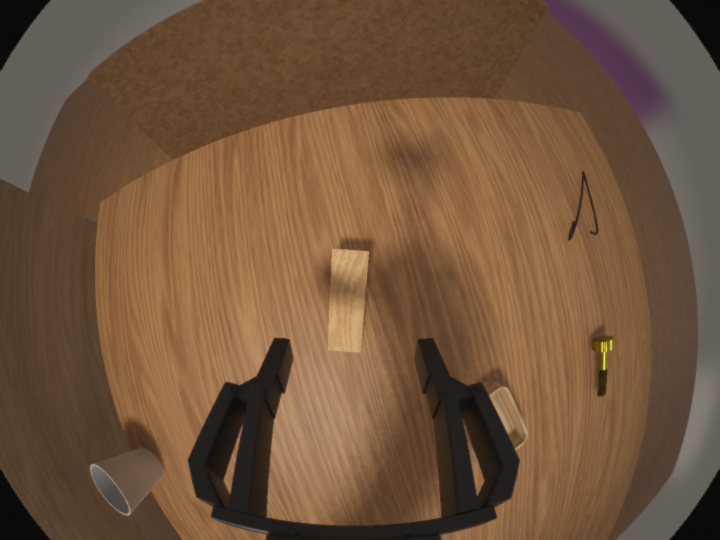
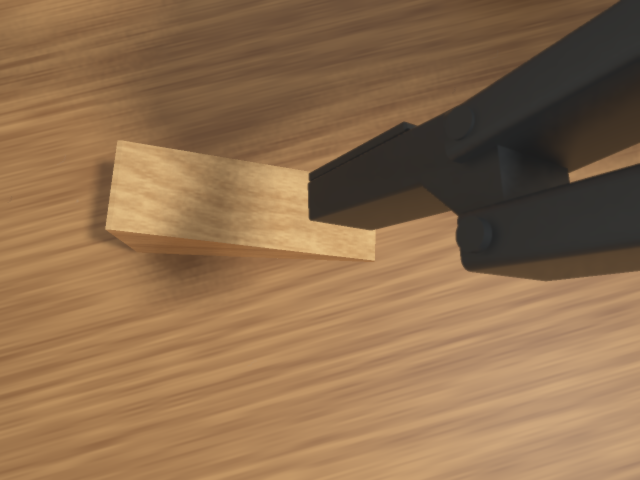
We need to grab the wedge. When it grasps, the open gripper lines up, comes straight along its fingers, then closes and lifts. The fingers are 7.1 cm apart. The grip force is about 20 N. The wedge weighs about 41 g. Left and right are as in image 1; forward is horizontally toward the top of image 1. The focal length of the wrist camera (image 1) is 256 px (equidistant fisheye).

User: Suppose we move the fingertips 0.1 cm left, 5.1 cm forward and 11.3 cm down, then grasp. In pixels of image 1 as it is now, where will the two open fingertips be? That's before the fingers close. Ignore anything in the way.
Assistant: (318, 281) and (387, 281)

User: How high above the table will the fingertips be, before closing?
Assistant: 1.0 cm

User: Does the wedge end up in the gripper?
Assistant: Yes
